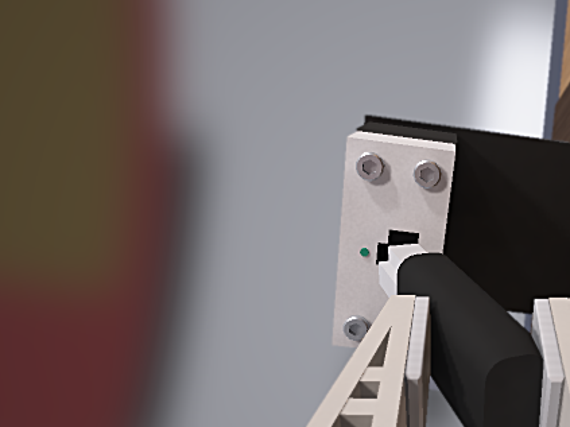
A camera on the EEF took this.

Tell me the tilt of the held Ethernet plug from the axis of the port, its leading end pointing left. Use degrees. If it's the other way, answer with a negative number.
20
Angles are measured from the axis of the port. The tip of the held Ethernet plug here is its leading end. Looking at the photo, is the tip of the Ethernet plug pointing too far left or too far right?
It's pointing too far left.
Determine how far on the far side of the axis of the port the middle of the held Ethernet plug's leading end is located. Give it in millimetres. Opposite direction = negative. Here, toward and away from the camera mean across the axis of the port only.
1.0
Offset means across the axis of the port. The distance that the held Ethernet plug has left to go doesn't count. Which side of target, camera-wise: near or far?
Far.
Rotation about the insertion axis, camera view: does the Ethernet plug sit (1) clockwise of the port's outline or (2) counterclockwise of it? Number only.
2
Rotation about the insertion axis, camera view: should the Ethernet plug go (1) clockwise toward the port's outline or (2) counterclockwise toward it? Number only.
1
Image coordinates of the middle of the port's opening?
(401,256)
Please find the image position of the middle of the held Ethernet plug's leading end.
(403,269)
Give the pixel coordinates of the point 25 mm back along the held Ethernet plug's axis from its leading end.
(441,314)
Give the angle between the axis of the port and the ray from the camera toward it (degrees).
17
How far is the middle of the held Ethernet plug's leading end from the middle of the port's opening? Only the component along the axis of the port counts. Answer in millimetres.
5.9 mm
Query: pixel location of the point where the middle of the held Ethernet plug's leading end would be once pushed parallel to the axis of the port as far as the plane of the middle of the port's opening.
(405,261)
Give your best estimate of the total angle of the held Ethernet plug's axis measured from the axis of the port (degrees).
20
